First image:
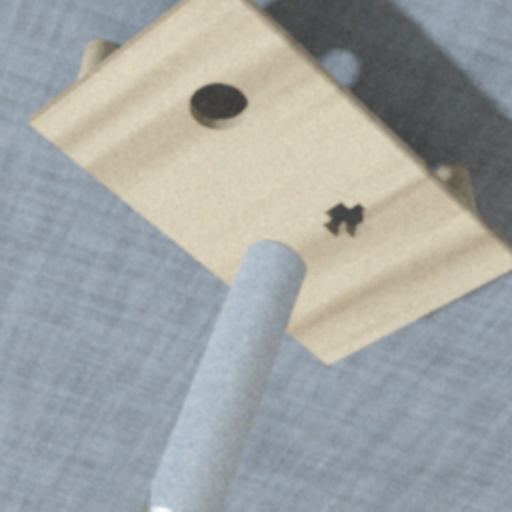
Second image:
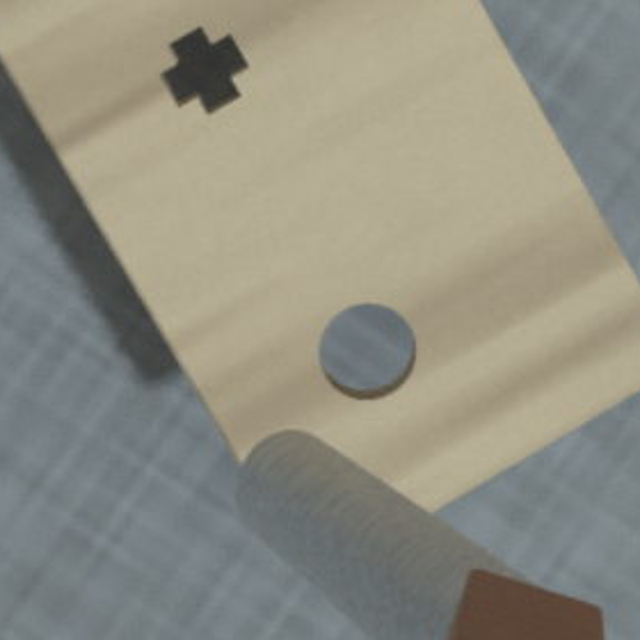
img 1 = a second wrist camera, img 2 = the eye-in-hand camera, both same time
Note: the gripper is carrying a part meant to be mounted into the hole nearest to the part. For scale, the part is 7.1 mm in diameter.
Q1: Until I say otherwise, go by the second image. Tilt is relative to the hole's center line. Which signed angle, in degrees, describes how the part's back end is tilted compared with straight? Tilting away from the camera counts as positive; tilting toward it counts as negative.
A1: -4.6°
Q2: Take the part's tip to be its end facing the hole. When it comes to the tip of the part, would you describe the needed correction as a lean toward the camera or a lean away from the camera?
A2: Toward
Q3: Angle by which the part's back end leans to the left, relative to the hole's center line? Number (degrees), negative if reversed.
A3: -20.6
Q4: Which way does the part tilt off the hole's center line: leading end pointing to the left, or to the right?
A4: Left
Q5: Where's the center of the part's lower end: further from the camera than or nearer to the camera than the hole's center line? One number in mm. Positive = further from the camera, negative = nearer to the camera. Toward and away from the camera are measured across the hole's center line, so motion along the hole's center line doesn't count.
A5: -2
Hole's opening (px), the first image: x=218, y=106
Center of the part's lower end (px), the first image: x=278, y=255
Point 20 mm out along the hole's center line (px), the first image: x=211, y=212
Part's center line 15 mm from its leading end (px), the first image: x=234, y=373
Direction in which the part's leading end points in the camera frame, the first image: [0.38, -0.68, 0.63]
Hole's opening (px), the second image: x=367, y=351
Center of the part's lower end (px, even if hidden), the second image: x=283, y=483
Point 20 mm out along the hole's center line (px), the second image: x=390, y=456
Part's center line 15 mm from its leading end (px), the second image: x=380, y=558
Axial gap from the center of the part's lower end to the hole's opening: 27 mm
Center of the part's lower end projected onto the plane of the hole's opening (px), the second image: x=273, y=336
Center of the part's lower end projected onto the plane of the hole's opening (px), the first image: x=277, y=106
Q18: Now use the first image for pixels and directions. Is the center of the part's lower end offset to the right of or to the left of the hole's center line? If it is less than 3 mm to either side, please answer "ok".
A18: Right
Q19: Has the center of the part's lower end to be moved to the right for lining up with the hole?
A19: No
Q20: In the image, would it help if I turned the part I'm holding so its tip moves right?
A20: No
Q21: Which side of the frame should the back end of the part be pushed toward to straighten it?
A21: Right
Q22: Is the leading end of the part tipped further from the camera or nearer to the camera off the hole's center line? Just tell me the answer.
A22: Nearer
